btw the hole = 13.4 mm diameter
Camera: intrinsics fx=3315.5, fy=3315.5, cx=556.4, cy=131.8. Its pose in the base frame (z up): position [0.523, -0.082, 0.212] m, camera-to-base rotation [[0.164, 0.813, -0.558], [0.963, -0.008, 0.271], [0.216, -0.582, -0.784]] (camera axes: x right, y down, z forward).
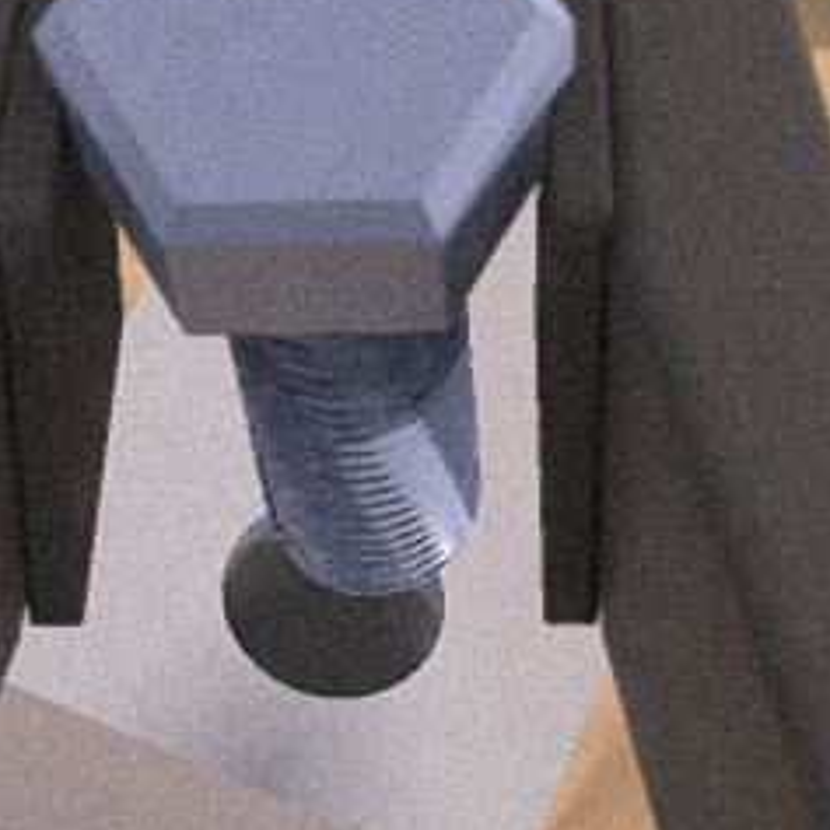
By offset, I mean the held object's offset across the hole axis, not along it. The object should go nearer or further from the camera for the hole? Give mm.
Further, 2.2 mm.
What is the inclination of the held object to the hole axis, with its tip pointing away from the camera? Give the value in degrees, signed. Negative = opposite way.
13.8
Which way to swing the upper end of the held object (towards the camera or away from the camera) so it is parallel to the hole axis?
away
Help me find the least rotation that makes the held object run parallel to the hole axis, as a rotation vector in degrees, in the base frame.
[-14, -9, 0]
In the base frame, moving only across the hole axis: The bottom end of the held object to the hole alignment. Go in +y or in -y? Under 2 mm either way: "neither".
neither
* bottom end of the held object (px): (374, 496)
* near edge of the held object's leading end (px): (344, 593)
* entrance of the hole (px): (333, 596)
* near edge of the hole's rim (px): (300, 692)
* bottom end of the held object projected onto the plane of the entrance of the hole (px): (327, 628)
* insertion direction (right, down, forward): [-0.22, 0.58, 0.78]
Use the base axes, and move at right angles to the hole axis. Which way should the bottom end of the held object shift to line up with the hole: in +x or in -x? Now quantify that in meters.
0.0021 m -x
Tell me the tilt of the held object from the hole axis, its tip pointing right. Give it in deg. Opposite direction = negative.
9.1
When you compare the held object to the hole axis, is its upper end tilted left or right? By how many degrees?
9.1° left
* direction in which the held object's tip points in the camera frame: [0.00, 0.43, 0.90]
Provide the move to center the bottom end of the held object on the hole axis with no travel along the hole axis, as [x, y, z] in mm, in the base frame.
[-2.1, 0.6, 0.0]
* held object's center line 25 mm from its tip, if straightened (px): (461, 244)
